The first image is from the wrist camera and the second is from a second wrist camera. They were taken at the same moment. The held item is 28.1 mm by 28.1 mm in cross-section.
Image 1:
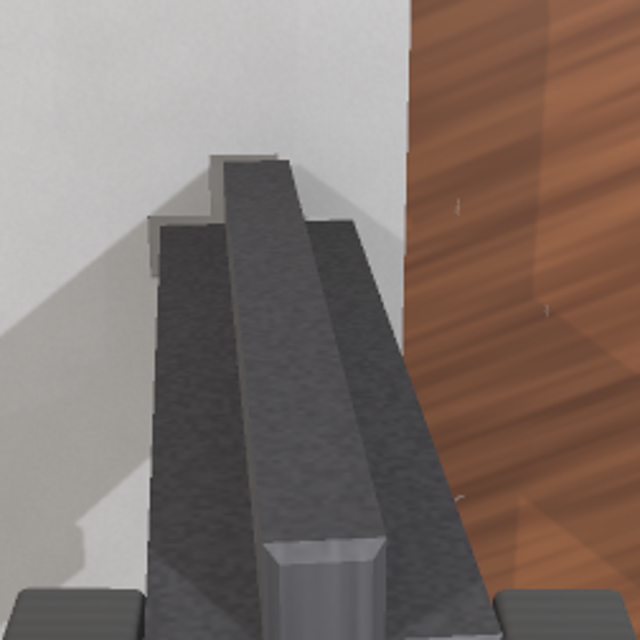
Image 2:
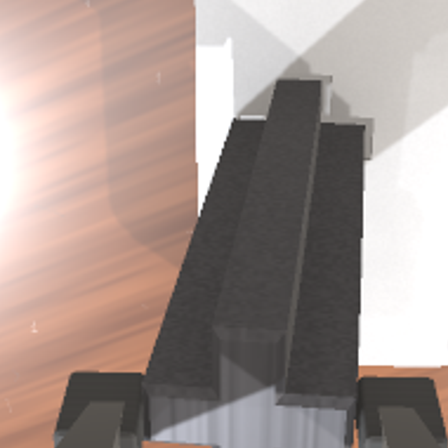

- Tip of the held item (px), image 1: (257, 250)
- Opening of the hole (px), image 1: (245, 247)
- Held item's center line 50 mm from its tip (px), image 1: (279, 397)
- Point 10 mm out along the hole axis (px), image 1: (242, 271)
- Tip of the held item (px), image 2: (298, 140)
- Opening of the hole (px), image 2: (306, 137)
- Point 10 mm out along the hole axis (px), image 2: (308, 154)
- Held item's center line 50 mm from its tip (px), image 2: (280, 240)
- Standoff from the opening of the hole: 1.4 mm
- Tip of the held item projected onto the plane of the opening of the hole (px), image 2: (298, 137)
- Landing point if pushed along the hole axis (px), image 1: (257, 246)
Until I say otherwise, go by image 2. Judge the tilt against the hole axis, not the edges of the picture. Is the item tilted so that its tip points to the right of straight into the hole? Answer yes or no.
yes
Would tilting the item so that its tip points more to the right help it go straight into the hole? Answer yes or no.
no
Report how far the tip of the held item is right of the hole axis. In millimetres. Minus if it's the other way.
-1.8
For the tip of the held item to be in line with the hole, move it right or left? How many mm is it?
Right, 1.8 mm
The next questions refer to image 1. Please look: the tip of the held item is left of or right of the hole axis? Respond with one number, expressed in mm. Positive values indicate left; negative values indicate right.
-1.8
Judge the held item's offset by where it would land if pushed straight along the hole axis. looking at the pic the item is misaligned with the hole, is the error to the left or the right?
to the right
